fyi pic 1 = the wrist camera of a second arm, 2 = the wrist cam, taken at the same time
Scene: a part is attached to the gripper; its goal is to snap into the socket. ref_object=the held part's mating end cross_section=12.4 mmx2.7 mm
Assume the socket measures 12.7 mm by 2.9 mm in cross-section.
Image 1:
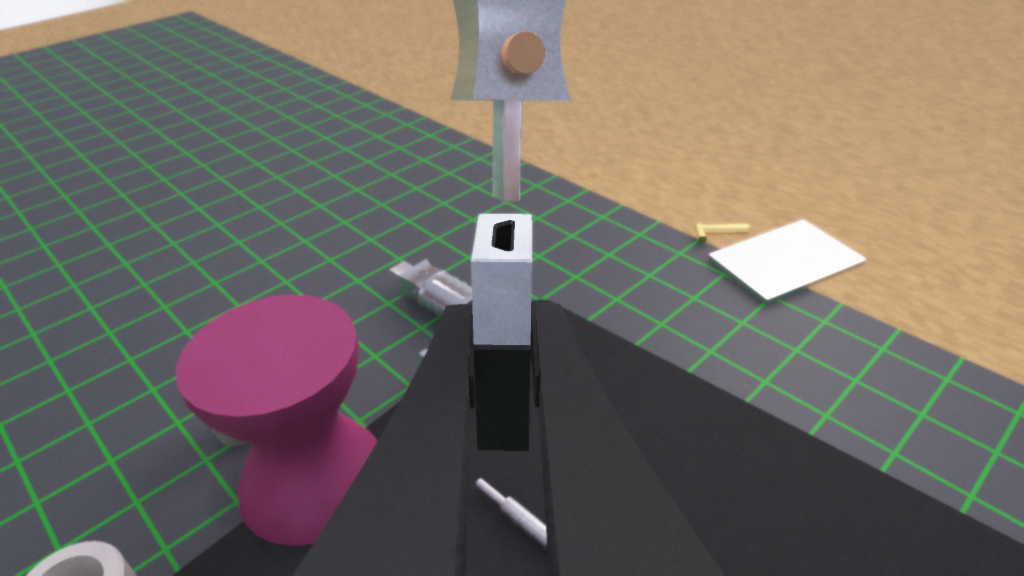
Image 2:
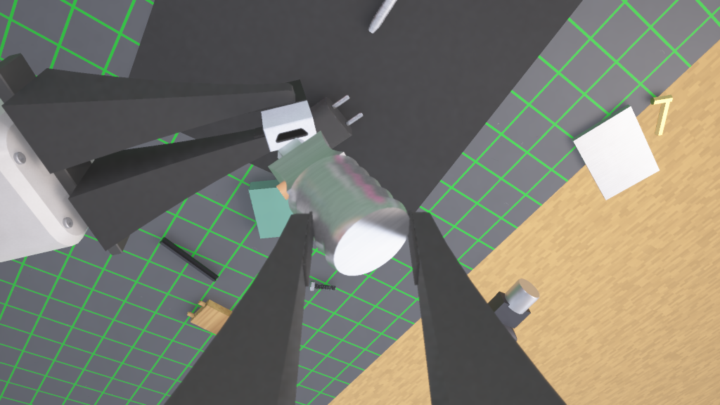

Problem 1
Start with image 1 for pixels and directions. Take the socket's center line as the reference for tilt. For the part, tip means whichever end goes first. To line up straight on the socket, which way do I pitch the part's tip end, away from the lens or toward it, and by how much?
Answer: Away from the lens, 15°
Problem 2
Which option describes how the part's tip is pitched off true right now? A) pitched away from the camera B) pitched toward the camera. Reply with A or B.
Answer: B
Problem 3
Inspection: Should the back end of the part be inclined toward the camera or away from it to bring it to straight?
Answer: The back end should be inclined 15° toward the camera.
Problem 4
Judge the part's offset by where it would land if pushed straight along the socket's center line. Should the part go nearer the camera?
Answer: No
